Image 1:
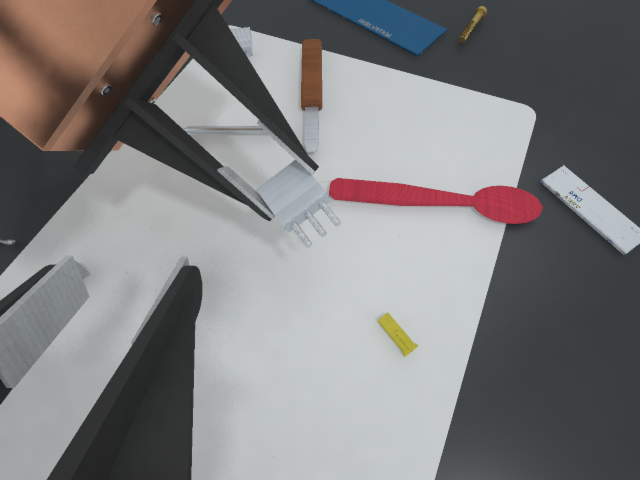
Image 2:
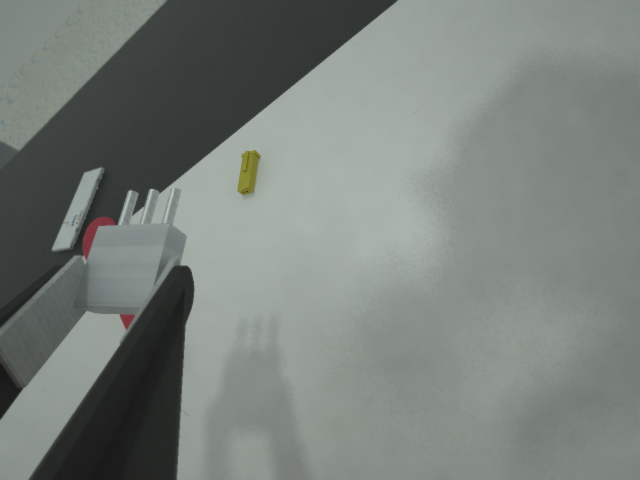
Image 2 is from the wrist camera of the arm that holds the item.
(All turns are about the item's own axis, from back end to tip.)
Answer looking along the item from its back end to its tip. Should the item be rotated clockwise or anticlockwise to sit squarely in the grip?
clockwise
